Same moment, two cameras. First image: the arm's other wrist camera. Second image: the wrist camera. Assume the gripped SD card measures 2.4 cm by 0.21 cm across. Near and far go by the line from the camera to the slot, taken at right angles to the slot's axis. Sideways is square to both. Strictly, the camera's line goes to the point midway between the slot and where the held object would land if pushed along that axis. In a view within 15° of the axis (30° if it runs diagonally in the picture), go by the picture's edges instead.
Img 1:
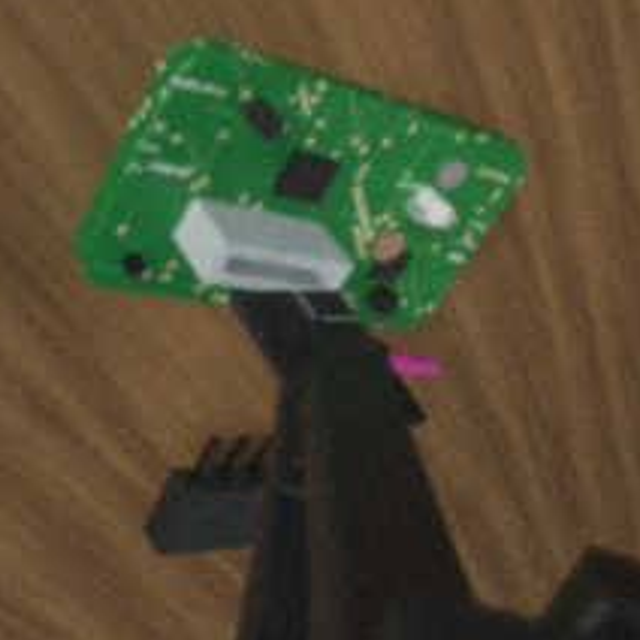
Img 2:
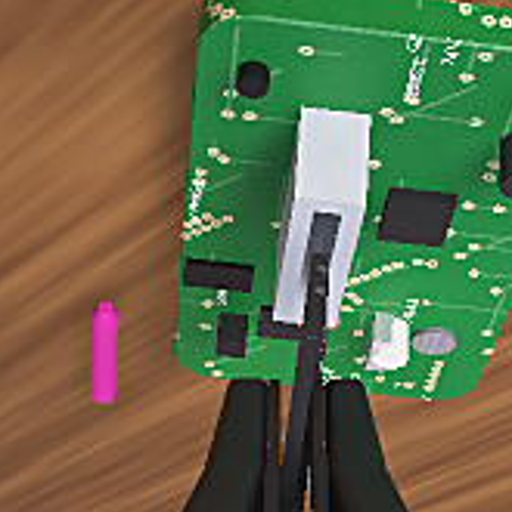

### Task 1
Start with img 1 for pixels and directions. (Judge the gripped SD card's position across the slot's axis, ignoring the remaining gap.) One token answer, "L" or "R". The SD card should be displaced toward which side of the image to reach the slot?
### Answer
R
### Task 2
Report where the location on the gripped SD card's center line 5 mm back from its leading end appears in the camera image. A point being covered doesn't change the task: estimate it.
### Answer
(296, 313)
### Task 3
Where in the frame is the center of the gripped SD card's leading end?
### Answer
(283, 293)
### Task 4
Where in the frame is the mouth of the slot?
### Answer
(281, 273)
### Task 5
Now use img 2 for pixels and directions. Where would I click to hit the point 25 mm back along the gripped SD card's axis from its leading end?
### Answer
(294, 478)
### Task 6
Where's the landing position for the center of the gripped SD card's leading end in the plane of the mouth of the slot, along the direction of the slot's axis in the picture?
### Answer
(323, 249)
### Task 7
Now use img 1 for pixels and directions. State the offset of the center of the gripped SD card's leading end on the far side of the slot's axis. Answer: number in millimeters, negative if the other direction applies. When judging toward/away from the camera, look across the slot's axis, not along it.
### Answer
-3.7
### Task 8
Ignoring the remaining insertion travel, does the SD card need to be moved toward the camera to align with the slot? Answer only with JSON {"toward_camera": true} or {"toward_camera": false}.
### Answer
{"toward_camera": false}
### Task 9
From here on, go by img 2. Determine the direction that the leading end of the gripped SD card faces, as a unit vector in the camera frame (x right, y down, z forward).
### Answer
[0.12, -0.92, 0.37]
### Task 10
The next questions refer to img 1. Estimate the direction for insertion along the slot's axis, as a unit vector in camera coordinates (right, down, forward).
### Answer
[-0.49, -0.67, 0.56]
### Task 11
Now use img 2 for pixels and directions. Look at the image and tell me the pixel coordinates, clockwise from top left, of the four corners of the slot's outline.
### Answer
(313, 211), (342, 214), (318, 315), (292, 312)
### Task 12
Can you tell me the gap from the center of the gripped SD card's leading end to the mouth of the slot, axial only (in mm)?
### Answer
7.4 mm
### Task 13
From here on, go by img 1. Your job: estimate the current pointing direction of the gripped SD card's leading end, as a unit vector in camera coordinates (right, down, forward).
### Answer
[-0.50, -0.72, 0.49]
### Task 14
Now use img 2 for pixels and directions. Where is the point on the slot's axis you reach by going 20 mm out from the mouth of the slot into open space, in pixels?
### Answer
(307, 399)
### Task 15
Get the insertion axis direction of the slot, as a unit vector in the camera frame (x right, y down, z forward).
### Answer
[0.05, -0.90, 0.43]
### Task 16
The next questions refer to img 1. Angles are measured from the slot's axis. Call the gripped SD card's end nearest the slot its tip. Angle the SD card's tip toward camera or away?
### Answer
away
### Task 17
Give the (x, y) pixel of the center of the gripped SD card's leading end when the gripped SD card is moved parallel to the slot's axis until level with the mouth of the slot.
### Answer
(264, 268)
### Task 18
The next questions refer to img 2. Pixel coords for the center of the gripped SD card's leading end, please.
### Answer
(320, 298)
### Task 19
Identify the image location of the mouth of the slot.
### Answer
(316, 266)
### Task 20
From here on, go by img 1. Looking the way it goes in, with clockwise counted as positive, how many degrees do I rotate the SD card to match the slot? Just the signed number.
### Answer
+6
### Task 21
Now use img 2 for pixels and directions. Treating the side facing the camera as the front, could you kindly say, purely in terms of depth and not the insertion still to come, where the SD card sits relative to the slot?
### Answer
In front of it
